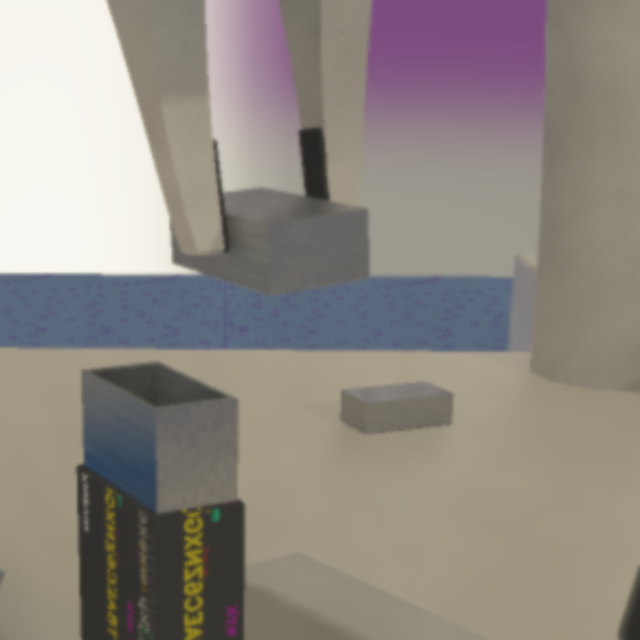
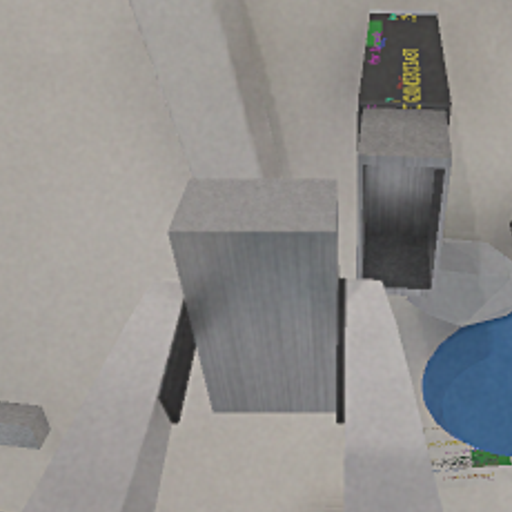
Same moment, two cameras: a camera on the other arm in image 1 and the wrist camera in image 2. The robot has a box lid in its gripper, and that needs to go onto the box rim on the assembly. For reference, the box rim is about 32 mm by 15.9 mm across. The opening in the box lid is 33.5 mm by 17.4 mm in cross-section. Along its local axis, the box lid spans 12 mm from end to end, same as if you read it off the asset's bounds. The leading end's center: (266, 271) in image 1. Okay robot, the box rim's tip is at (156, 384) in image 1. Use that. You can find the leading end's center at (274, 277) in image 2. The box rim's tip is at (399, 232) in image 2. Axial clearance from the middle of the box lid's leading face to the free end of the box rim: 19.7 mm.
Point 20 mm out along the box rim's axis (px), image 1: (156, 273)
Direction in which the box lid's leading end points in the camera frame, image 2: [0.00, -0.62, 0.78]
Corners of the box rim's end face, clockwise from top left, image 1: (81, 370), (157, 361), (238, 399), (156, 410)

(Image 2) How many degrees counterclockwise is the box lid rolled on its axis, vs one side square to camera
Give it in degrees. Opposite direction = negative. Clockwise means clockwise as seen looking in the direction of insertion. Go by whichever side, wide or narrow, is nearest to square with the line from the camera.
11
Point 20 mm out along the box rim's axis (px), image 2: (399, 308)

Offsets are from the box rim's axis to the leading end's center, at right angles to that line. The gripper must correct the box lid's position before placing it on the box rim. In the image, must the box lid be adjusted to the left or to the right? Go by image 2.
To the right

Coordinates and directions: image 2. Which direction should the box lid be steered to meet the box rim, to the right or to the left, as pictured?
It should be steered to the right.
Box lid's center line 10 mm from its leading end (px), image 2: (267, 324)

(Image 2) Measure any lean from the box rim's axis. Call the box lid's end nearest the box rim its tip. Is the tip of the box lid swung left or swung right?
It's swung left.

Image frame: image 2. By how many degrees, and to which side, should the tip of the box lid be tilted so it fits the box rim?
4° to the right
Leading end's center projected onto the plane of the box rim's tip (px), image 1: (265, 378)
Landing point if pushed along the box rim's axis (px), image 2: (293, 204)

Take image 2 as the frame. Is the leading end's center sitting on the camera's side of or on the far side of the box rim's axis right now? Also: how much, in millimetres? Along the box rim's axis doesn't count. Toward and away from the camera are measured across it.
Camera's side, 3 mm

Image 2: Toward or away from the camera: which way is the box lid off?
Toward the camera

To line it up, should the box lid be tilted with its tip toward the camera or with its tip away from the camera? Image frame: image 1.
Tilt it 2° with its tip toward the camera.

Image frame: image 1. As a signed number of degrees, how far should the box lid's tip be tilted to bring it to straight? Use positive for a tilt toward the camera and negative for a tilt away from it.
+2°

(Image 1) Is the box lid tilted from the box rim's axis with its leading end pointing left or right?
Right

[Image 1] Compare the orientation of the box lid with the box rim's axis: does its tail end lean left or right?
Left

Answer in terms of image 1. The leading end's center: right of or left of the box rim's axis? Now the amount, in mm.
Right, 20 mm

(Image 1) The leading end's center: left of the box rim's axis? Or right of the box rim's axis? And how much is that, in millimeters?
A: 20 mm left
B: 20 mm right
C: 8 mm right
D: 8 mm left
B
